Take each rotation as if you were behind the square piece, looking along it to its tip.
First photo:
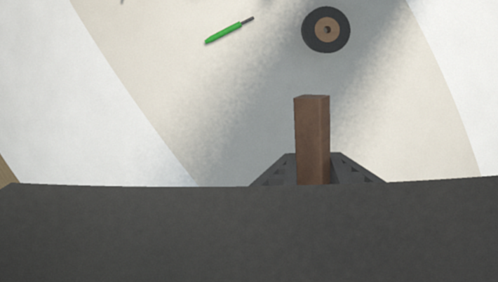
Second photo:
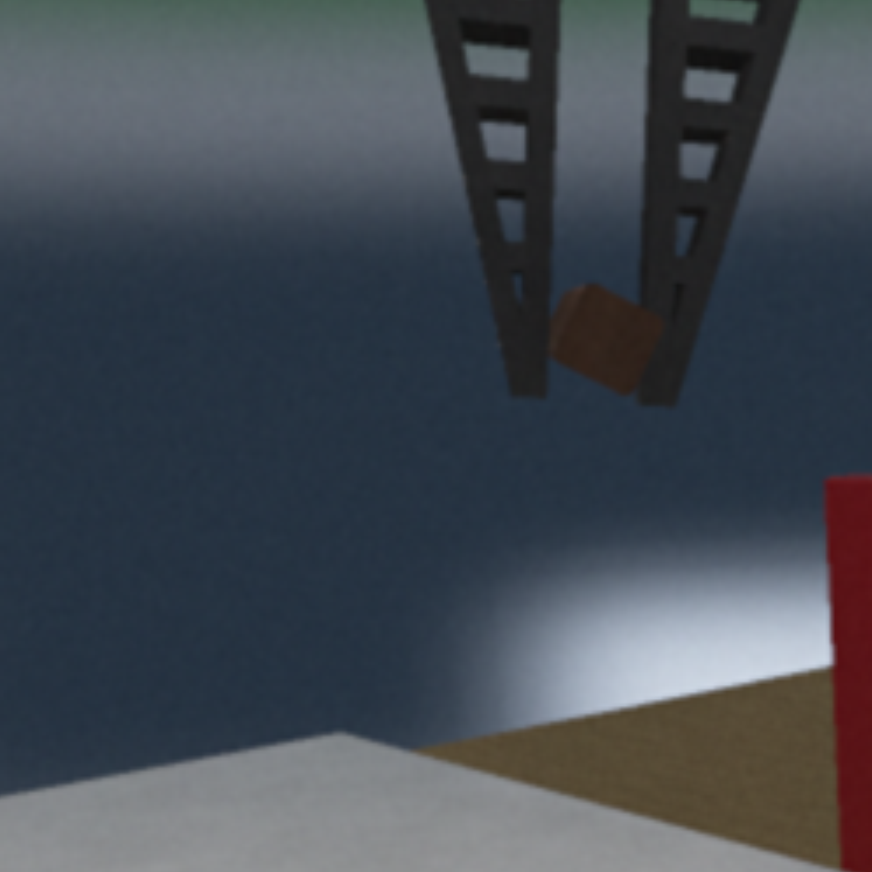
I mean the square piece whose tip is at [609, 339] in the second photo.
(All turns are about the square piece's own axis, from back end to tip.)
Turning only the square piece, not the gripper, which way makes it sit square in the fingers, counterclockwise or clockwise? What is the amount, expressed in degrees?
Clockwise, 23 degrees
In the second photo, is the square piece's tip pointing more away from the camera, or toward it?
Toward
